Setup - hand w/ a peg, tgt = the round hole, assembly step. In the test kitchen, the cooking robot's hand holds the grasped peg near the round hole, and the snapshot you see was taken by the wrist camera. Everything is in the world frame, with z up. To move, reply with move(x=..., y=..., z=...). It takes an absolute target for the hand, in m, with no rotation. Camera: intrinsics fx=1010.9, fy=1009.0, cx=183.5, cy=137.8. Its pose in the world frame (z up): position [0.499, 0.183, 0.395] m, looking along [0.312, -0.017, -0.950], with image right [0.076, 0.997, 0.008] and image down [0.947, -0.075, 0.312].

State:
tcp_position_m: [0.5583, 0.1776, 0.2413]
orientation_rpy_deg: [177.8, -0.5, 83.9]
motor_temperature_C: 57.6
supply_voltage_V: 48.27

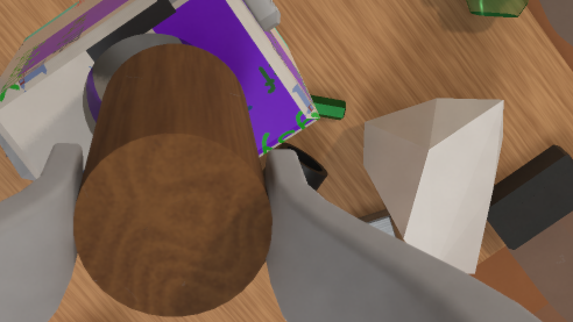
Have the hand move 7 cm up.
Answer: move(x=0.5583, y=0.1776, z=0.3113)

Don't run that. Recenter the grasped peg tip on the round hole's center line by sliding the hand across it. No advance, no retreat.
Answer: move(x=0.5579, y=0.1733, z=0.2413)
